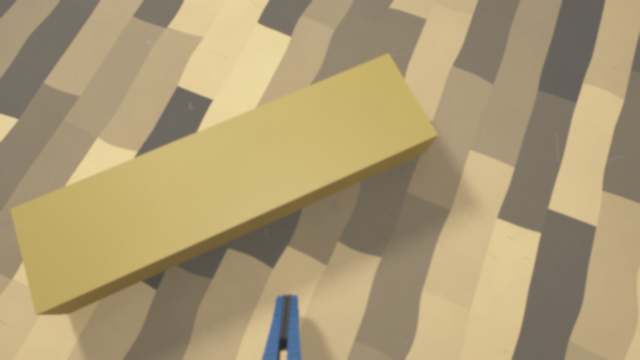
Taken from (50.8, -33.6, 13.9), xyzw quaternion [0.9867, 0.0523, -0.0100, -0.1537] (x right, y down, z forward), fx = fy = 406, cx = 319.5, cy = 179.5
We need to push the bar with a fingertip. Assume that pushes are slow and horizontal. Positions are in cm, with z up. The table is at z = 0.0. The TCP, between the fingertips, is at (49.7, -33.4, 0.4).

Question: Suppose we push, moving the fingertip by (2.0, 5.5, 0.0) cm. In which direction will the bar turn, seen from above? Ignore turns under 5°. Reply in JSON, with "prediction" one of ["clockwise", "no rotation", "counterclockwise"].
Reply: {"prediction": "counterclockwise"}
